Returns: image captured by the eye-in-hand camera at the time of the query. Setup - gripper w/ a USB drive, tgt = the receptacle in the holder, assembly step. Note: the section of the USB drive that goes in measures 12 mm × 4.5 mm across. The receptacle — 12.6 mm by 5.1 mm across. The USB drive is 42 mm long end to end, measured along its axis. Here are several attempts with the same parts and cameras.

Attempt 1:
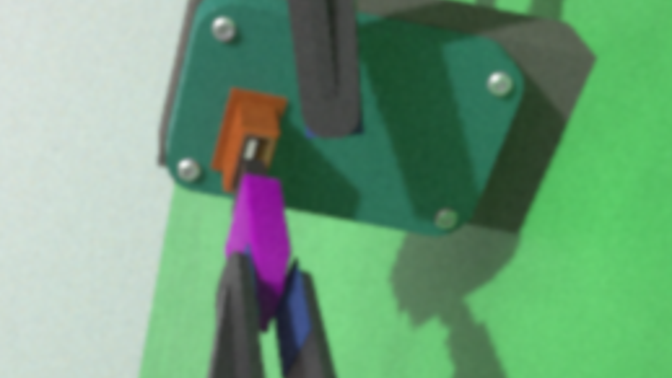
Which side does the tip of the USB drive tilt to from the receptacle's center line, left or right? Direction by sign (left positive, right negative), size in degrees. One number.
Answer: 1

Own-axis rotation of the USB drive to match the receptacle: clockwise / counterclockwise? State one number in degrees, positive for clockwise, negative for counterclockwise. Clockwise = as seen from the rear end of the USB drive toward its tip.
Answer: 0

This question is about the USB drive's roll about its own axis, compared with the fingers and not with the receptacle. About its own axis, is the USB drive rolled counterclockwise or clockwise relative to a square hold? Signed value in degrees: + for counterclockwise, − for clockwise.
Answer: 8

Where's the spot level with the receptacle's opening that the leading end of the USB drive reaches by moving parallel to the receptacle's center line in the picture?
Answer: [247, 178]

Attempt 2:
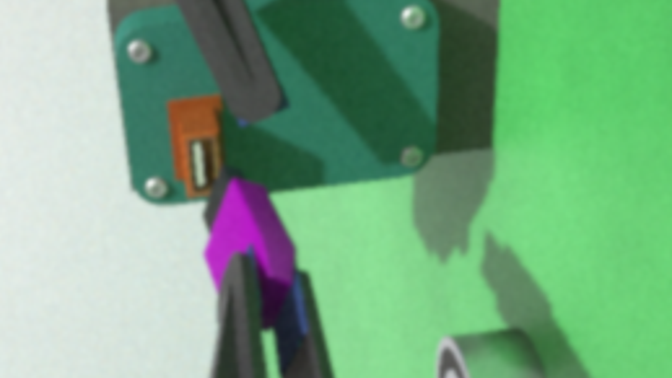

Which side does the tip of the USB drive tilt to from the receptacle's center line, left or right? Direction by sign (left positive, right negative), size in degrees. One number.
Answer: 5

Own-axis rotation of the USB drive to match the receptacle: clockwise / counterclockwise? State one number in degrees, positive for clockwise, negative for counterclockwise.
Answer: -25

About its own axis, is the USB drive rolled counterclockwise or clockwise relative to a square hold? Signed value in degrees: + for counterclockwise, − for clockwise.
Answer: 0

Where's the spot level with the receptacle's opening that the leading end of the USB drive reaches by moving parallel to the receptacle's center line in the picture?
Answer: [215, 166]

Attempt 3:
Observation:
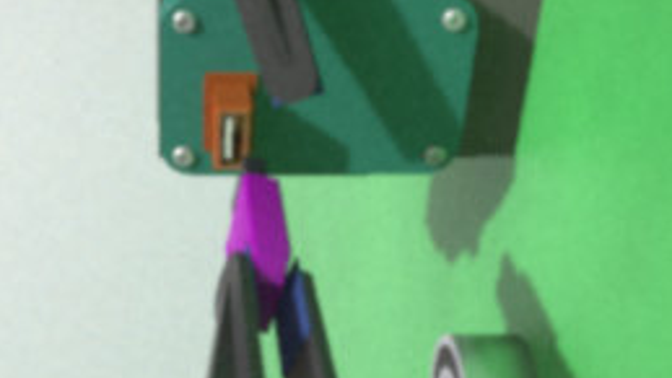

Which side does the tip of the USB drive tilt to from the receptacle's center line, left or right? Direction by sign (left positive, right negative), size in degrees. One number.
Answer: 0

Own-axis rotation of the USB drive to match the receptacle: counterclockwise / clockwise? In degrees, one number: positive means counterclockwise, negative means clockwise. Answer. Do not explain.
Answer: 11

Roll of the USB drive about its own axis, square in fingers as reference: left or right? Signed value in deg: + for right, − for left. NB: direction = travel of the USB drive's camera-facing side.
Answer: -8

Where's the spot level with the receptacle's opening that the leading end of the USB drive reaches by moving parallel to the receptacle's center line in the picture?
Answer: [242, 139]

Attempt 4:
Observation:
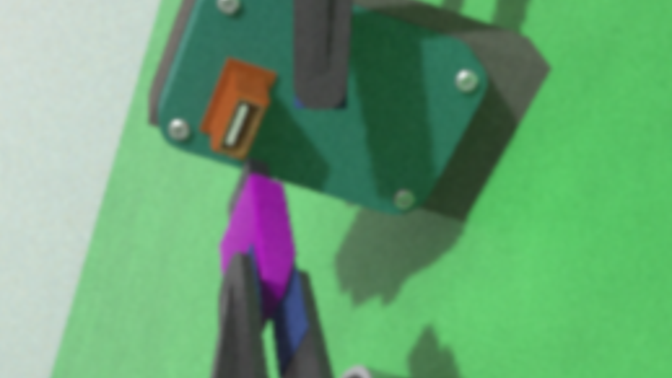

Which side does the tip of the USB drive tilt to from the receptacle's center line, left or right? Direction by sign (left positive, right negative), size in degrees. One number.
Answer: 0

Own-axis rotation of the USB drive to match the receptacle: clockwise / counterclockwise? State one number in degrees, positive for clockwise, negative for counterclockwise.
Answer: 0

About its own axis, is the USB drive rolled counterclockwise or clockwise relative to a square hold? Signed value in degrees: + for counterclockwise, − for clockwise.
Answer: 0

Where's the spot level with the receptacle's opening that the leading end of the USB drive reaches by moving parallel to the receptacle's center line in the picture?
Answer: [240, 127]

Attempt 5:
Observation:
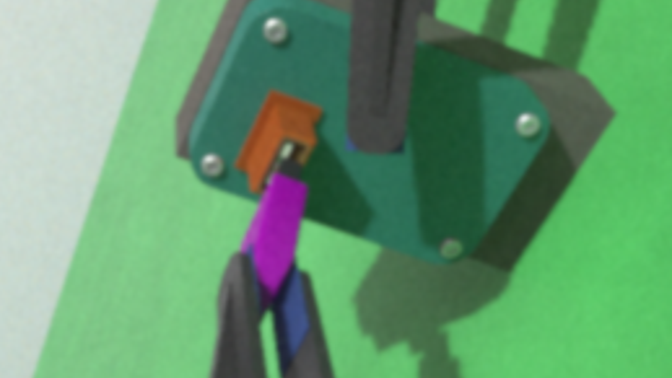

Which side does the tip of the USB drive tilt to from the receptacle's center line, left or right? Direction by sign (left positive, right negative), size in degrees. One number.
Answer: -11

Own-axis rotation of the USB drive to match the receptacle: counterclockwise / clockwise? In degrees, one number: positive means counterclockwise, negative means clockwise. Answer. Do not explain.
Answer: -2

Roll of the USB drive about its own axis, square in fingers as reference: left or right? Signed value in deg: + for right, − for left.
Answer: 0

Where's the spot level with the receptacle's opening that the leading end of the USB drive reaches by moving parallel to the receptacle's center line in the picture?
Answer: [280, 175]

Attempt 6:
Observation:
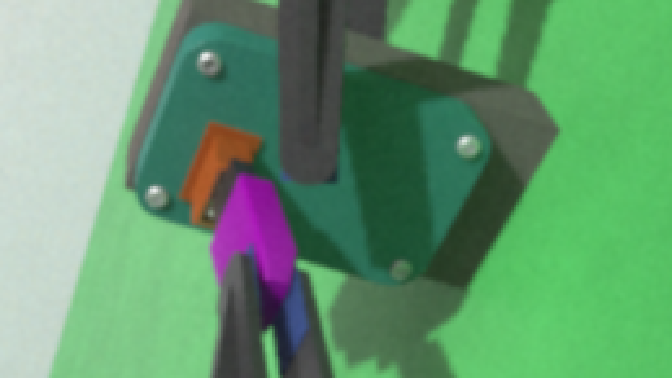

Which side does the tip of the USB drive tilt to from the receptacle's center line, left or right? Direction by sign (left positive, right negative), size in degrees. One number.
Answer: 5

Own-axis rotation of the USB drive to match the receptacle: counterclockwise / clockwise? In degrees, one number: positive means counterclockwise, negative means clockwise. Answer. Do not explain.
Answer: 0

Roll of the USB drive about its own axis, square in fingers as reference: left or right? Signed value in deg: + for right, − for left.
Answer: 0

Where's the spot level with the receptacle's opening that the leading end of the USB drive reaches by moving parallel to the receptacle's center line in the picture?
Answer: [231, 183]

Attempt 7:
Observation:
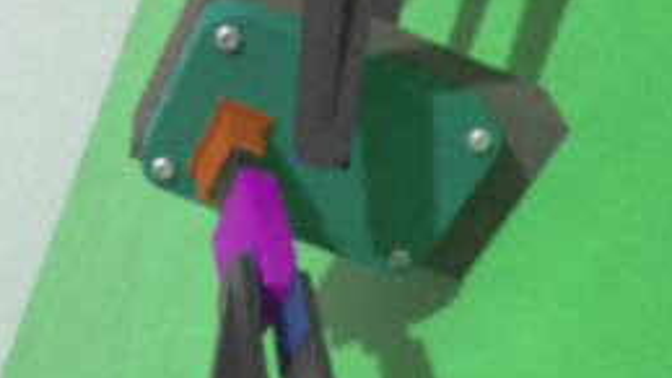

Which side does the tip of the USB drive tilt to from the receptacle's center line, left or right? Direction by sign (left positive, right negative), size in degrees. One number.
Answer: 5

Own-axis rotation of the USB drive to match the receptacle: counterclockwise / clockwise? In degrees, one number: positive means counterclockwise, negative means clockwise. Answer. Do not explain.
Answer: -4

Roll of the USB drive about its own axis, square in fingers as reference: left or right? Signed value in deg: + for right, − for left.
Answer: 0

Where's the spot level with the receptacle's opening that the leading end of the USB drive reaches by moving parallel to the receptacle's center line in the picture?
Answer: [233, 170]

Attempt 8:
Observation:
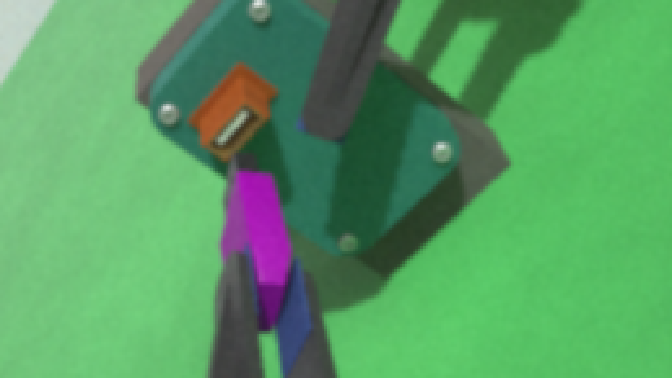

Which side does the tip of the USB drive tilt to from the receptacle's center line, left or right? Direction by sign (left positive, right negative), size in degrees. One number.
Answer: 3

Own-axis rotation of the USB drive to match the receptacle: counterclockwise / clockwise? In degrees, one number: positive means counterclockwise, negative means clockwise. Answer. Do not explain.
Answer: -28

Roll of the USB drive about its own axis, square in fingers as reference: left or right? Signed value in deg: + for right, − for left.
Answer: -9

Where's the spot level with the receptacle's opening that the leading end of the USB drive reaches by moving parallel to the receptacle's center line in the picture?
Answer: [231, 113]
